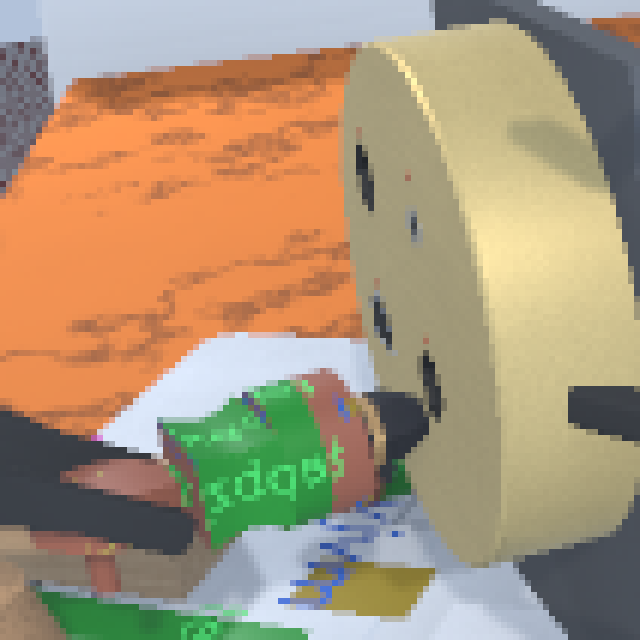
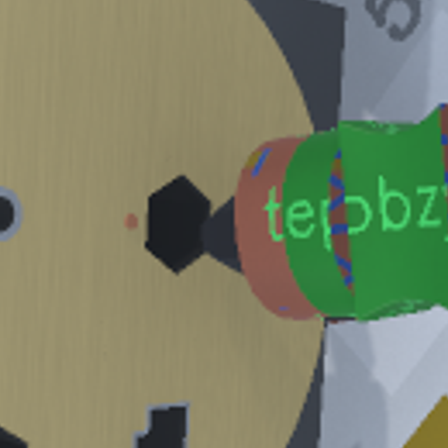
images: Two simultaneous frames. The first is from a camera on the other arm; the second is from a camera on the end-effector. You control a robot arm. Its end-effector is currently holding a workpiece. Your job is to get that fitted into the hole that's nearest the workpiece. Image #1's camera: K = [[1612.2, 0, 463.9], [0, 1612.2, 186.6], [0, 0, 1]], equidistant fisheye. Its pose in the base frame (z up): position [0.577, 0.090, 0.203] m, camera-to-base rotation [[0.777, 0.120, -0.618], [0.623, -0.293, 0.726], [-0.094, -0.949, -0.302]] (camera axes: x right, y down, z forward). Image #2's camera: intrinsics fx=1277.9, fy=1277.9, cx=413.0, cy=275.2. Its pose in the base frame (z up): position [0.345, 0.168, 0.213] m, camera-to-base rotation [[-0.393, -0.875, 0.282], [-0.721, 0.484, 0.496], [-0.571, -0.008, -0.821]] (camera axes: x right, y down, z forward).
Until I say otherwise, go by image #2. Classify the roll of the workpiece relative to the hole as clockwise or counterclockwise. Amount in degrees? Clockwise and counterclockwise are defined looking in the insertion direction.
Counterclockwise, 5°
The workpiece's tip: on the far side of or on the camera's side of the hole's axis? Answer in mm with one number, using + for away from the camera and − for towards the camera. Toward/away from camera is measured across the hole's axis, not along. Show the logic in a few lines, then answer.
Image #2: leading end at x=217, y=236, hole at x=179, y=224
Image #1: leading end at x=420, y=414, hole at x=431, y=386
Let g be the gap along the axis, d the offset away from image #2's camera, and s the offset downward in image #2
s ≈ 1.3 mm
In image #2 it looks 5.2 mm out along the axis: 0.7 g + 0.71 d = 5.2
In image #1 it looks 4.2 mm across the axis (down is positive): 0.9 d - 0.44 s = 4.2
Solving: g = 2.1 mm, d = 5.3 mm
Answer: +5.3
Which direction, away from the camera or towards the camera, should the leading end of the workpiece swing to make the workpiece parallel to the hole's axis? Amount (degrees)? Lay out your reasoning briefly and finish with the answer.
Leading end at x=217, y=236
30 mm back along its center line: x=399, y=217
If it were straight, that would be at x=397, y=250
The difference has a component of 1.3 px away from the camera
At about 4.75 px/mm, that's 1.3 / 4.75 = 0.3 mm
Its back end leans asin(0.3 / 30) = 1° that way, so its leading end points towards the camera
Answer: Away, 1°
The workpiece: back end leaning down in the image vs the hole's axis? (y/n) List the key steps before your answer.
Leading end at x=217, y=236
30 mm back along its center line: x=399, y=217
If it were straight, that would be at x=397, y=250
The difference has a component of 32.7 px up in the image
At about 8.17 px/mm, that's 32.7 / 8.17 = 4.0 mm
Its back end leans asin(4.0 / 30) = 8° that way, so its leading end points down in the image
Answer: No
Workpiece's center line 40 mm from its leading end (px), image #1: x=197, y=480
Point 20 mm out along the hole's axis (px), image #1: x=315, y=411
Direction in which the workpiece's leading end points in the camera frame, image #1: [0.89, -0.22, 0.39]
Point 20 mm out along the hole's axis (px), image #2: x=294, y=232
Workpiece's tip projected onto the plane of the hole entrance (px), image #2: x=206, y=236
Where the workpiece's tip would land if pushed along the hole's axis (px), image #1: x=431, y=412
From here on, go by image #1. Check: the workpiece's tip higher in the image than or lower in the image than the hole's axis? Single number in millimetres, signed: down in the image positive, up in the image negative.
+4.2
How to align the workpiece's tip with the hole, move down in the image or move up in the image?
Up
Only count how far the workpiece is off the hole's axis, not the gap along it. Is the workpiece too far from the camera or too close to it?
Too far from the camera, by 3.6 mm.
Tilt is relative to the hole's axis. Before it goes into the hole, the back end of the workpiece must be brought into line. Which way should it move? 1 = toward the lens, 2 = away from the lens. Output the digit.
2
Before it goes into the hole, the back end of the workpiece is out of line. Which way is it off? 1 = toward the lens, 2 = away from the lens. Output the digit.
1
